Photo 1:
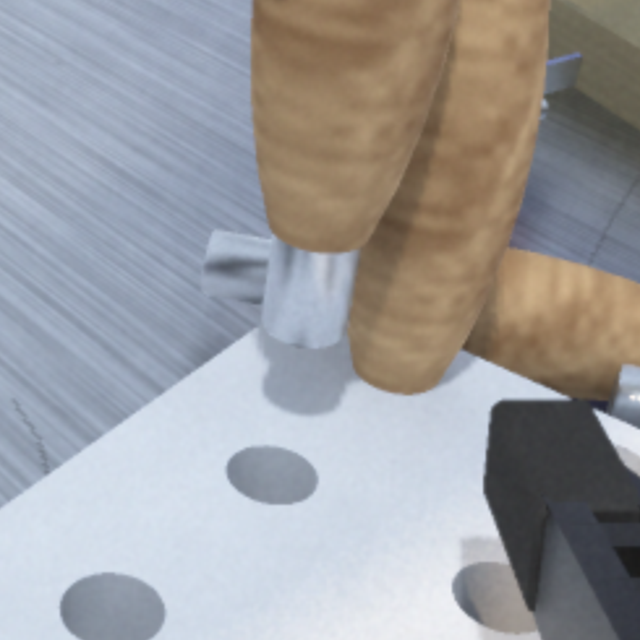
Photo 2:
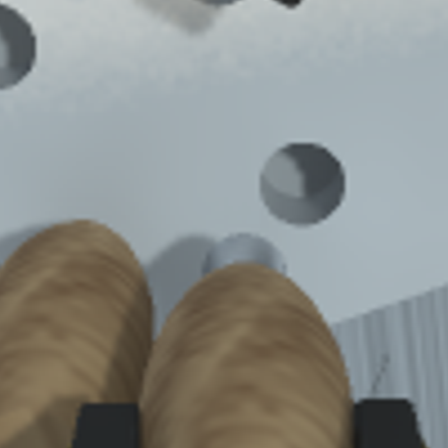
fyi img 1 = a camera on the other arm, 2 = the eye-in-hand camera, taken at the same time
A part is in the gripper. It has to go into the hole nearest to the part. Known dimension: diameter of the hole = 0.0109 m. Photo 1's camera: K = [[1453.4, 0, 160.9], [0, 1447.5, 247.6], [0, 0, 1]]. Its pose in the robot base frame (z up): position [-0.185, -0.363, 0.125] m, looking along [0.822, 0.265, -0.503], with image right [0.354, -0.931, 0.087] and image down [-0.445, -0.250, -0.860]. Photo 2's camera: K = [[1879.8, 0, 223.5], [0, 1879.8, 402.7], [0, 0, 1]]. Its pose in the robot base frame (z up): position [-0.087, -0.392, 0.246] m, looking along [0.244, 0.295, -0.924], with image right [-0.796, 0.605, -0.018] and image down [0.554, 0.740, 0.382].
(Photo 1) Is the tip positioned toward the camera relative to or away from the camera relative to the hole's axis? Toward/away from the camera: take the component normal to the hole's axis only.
away

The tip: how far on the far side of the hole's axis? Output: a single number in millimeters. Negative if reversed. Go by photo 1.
10

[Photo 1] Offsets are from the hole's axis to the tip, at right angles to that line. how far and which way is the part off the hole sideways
1 mm right

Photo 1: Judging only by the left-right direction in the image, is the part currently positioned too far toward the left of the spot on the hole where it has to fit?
No
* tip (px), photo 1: (304, 324)
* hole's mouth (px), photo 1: (272, 474)
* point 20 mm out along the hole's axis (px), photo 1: (295, 332)
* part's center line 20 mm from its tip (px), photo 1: (327, 174)
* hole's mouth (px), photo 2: (302, 184)
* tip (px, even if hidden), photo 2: (244, 273)
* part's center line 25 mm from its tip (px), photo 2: (245, 346)
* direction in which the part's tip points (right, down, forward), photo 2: [0.01, -0.38, 0.92]
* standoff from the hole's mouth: 15 mm
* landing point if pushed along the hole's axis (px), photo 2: (245, 235)
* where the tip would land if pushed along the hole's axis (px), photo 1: (287, 426)

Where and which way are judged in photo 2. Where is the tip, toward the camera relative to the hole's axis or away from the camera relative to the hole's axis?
away

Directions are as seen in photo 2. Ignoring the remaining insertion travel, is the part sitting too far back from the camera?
Yes.
